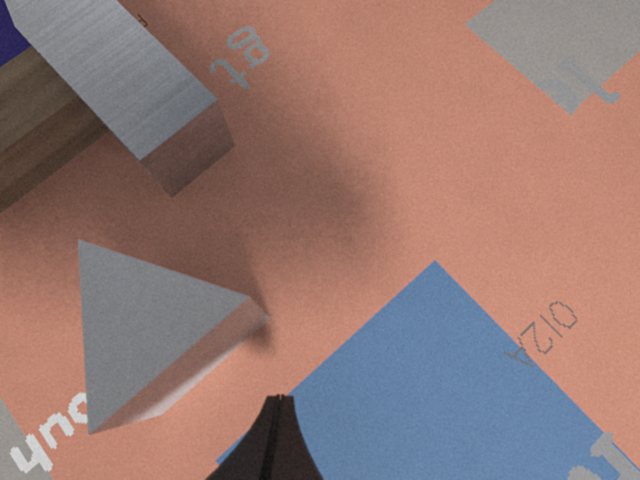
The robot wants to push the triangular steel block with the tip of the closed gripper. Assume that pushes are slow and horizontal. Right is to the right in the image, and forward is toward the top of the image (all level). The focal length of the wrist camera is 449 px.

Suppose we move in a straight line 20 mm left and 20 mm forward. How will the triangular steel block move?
It slides, and turns counterclockwise by about 20° (seen from above).
